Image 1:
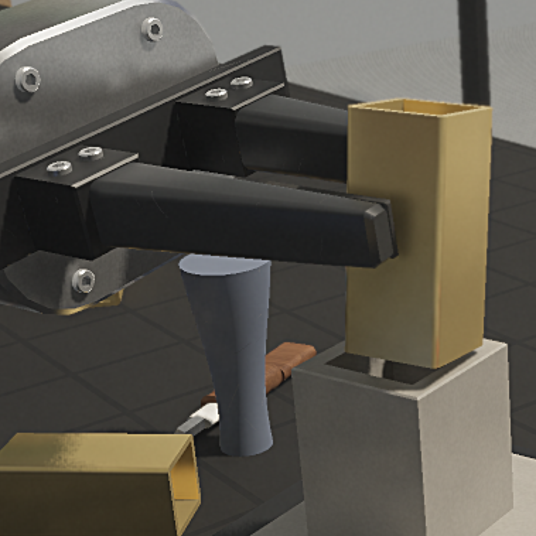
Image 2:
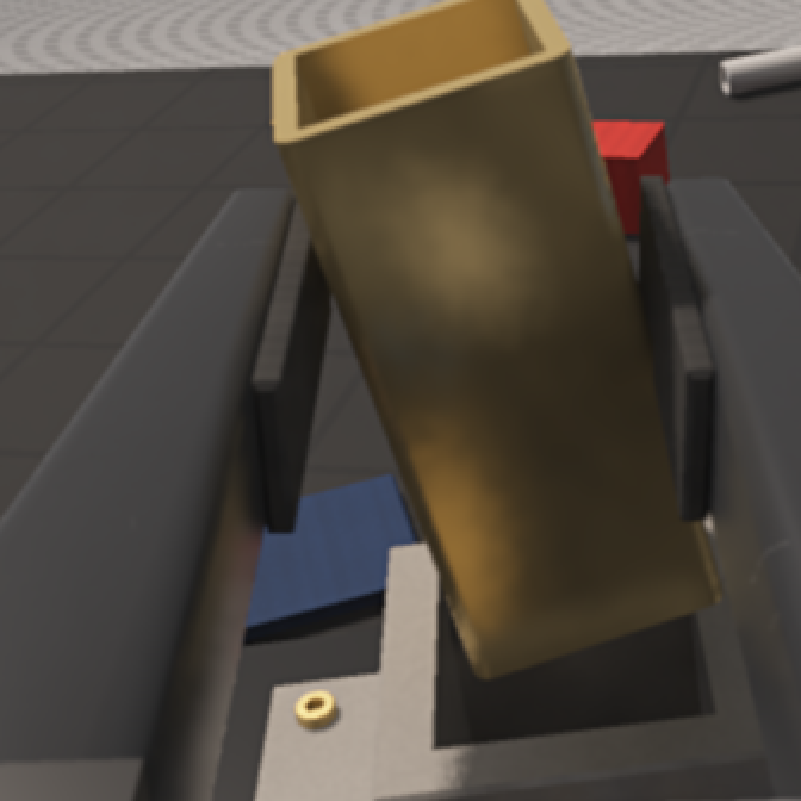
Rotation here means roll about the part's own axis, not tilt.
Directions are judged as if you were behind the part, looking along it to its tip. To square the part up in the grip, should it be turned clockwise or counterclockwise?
Clockwise
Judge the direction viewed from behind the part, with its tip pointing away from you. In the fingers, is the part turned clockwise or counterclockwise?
Counterclockwise
